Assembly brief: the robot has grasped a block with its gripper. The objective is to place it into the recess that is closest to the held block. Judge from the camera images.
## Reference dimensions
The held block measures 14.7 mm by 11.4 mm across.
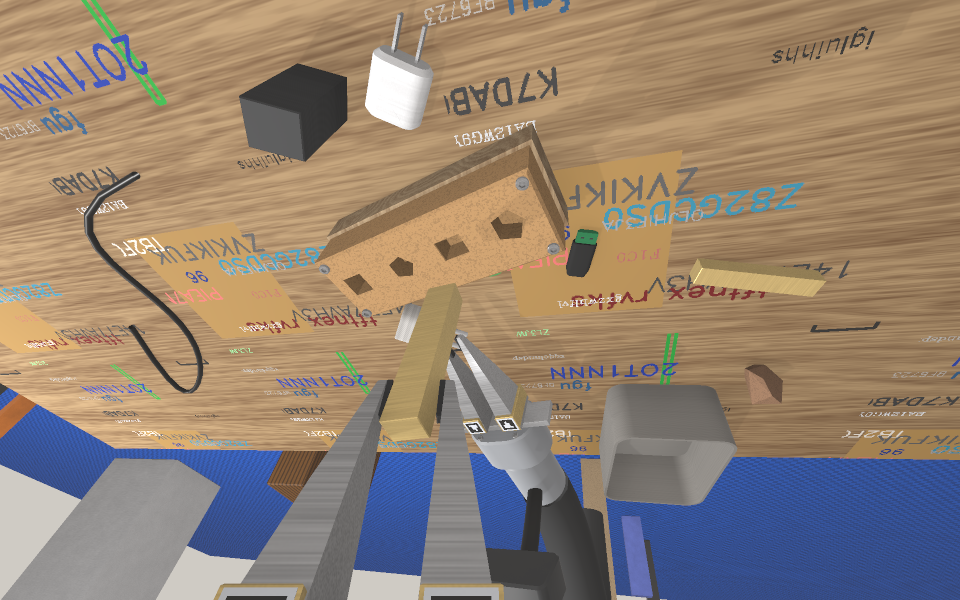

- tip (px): [445, 294]
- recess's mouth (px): [452, 248]

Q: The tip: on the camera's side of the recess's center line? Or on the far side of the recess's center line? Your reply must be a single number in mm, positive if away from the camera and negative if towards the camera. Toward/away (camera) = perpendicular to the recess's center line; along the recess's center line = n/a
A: -2.6

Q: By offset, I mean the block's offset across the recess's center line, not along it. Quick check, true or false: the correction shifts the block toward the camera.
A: False

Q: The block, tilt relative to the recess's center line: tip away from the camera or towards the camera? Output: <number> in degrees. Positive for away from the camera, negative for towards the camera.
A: 7

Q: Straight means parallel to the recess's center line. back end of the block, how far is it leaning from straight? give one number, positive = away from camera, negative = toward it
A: -7°
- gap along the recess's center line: 42.4 mm
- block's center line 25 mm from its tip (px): [436, 324]

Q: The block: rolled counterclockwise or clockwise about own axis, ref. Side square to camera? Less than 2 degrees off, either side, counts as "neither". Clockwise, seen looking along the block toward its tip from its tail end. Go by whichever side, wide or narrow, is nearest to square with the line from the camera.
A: counterclockwise

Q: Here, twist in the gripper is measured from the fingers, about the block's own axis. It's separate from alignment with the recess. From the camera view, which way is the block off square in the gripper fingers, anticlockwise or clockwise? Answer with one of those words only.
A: anticlockwise

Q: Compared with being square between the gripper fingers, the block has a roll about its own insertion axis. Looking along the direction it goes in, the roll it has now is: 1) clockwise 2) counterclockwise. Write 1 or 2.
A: 2
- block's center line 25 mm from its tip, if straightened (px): [436, 329]

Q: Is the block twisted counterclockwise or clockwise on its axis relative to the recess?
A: clockwise
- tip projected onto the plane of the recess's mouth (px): [458, 246]
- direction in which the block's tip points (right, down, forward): [0.11, -0.60, 0.79]
